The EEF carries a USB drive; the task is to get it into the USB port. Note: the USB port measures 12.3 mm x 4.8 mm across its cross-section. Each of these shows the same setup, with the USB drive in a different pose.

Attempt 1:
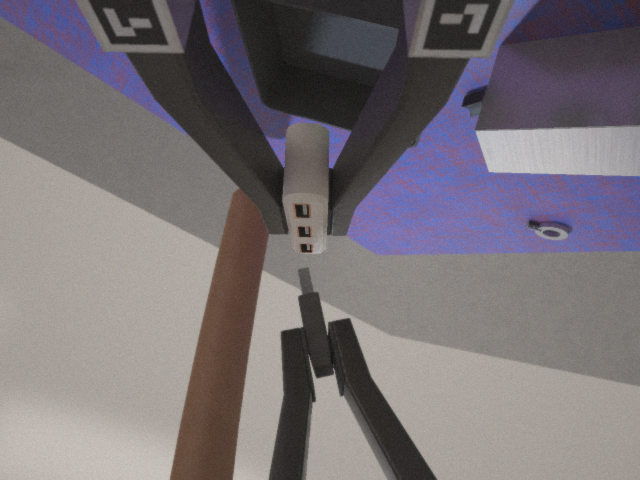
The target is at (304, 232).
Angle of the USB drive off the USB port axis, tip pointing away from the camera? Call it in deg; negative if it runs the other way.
+16
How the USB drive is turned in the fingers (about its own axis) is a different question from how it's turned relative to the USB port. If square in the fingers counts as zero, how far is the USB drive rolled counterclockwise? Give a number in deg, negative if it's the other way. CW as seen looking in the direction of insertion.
+3
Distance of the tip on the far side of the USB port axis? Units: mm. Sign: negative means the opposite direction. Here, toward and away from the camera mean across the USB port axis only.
+2.8
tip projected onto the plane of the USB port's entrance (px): (306, 234)
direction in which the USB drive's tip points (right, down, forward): [-0.19, -0.81, 0.56]
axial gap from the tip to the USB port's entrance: 17.3 mm

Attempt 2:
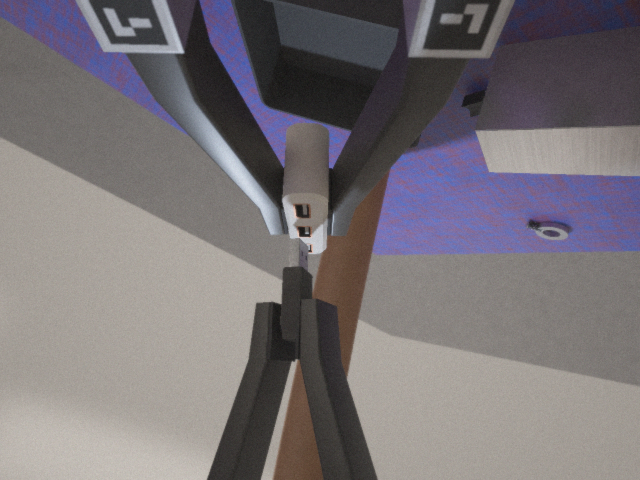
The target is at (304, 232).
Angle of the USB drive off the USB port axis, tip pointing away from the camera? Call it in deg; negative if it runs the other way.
-1
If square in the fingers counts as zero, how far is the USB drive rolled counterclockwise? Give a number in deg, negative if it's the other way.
-11
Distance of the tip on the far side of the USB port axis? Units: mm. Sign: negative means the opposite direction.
+2.3
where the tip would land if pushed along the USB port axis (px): (299, 233)
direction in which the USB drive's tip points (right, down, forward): [0.02, -0.95, 0.31]
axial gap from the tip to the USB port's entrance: 3.8 mm

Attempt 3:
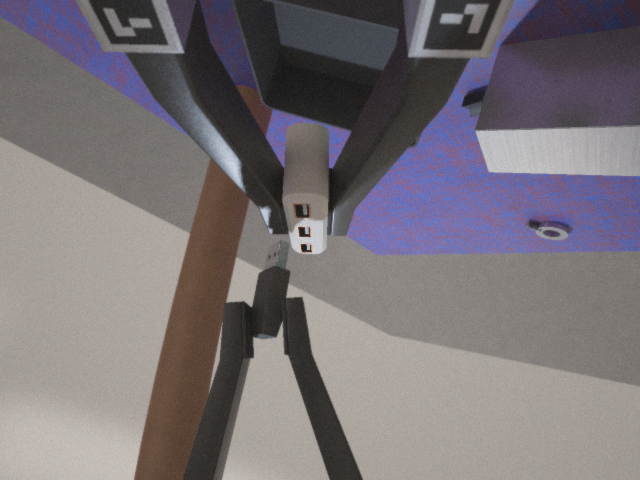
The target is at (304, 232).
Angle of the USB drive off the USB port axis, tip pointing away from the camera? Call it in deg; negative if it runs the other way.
+2
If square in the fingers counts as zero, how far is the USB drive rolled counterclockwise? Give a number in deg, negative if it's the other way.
-32
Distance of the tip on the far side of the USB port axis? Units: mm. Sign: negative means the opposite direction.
+10.5
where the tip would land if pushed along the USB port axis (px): (279, 239)
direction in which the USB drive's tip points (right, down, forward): [0.13, -0.92, 0.37]
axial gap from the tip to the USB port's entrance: 2.5 mm

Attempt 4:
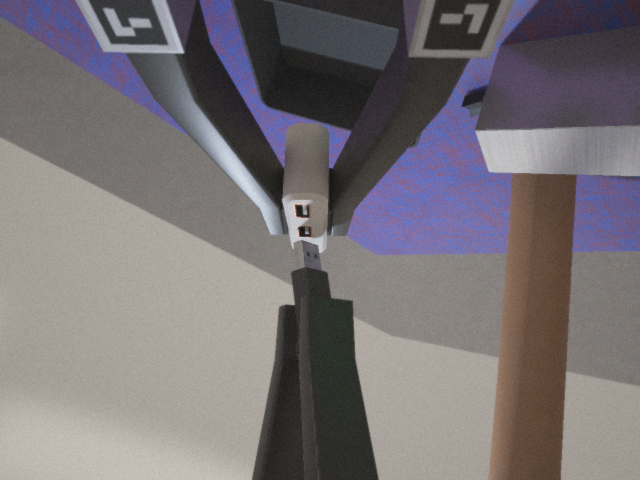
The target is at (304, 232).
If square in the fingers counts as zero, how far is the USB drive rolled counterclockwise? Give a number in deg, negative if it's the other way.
-30
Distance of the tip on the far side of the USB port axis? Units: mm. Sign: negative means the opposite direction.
+5.1
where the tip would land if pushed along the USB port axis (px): (306, 236)
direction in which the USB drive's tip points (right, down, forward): [-0.13, -0.94, 0.32]
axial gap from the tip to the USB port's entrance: 3.3 mm

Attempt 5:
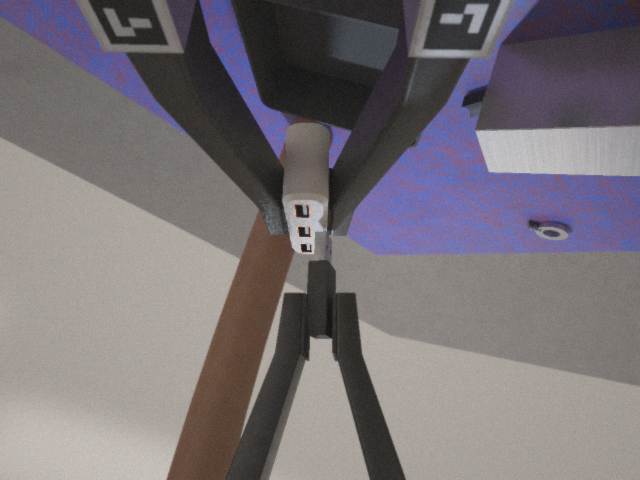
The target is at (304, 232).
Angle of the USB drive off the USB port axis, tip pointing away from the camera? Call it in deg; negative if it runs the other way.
0
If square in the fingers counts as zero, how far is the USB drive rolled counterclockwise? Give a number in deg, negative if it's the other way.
+8
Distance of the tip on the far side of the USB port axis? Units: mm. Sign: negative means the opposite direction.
-3.6
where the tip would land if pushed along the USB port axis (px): (324, 229)
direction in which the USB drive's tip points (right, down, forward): [0.04, -0.94, 0.33]
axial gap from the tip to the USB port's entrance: 2.9 mm

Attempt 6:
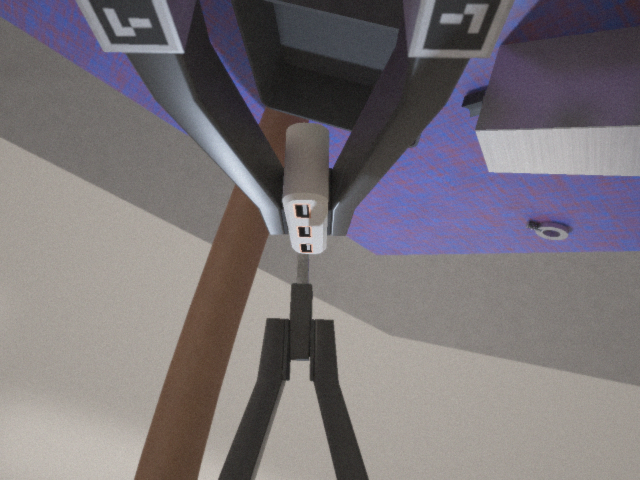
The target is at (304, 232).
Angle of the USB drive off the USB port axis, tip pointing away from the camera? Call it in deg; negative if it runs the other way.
0
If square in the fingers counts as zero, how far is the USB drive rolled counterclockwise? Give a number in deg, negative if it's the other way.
0
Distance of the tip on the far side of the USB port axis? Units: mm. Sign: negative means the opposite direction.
0.0
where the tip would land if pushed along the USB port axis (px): (304, 232)
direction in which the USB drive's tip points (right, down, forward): [0.02, -0.95, 0.32]
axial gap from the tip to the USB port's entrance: 10.9 mm

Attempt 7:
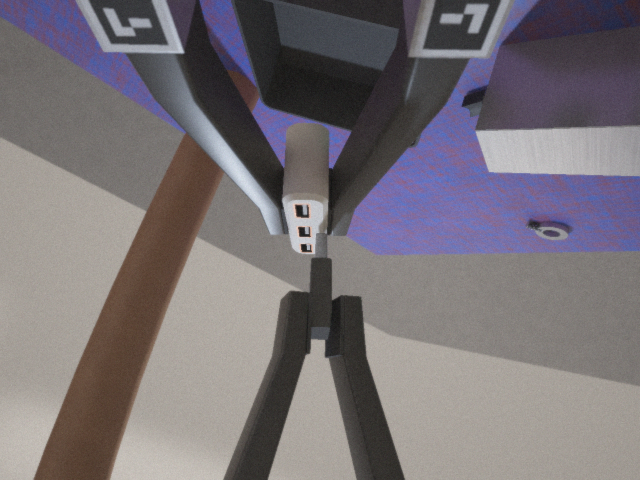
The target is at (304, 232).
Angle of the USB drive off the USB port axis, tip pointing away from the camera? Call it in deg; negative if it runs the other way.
+13
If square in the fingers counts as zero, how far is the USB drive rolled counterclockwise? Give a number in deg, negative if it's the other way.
+13
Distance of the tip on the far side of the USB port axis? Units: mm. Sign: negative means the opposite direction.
+1.2
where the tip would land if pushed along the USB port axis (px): (321, 233)
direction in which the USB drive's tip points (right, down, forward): [0.01, -0.85, 0.53]
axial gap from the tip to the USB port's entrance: 3.1 mm
